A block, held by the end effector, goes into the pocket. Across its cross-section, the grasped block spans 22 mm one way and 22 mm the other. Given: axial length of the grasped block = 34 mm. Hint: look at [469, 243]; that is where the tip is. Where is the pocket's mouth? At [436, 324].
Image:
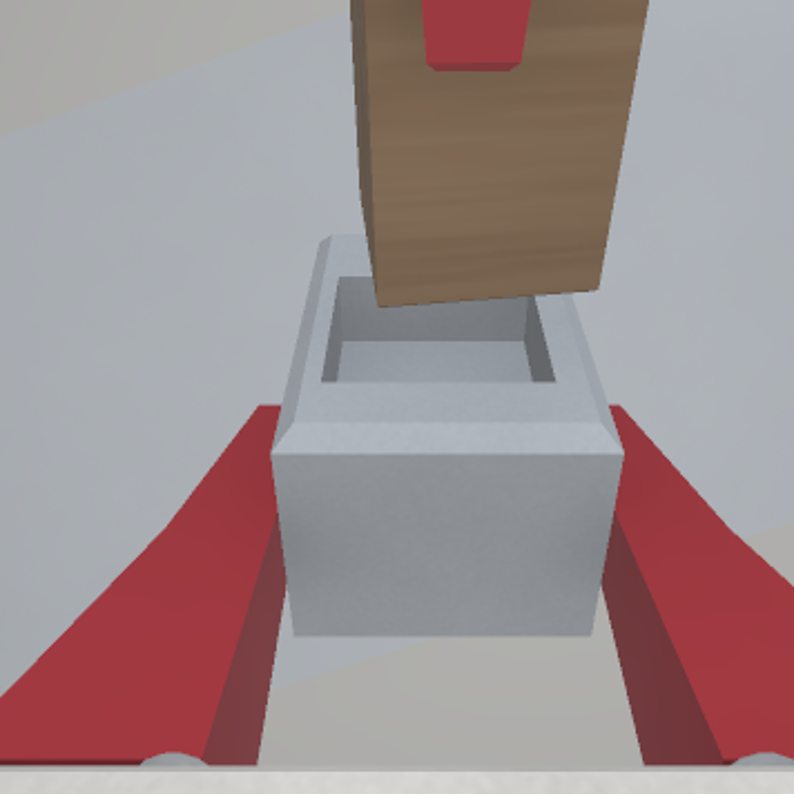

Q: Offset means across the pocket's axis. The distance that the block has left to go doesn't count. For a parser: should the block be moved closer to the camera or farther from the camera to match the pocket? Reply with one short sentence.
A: It should be moved farther from the camera.
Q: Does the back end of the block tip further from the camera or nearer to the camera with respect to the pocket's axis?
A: nearer
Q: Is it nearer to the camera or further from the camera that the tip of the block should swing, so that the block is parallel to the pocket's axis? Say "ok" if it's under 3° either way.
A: nearer
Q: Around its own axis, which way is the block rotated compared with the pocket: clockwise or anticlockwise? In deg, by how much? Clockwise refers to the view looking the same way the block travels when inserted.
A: 7° anticlockwise
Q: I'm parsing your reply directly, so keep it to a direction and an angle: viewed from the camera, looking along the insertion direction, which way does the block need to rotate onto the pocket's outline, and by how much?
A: clockwise 7°
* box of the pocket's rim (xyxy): [320, 276, 556, 382]
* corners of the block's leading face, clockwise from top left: [364, 201], [541, 189], [591, 291], [382, 307]
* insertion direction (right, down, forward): [0.00, 0.83, 0.56]
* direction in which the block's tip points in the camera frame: [0.00, 0.75, 0.67]
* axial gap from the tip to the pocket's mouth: 11.0 mm
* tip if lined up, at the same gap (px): [437, 236]
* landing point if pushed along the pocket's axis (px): [466, 331]
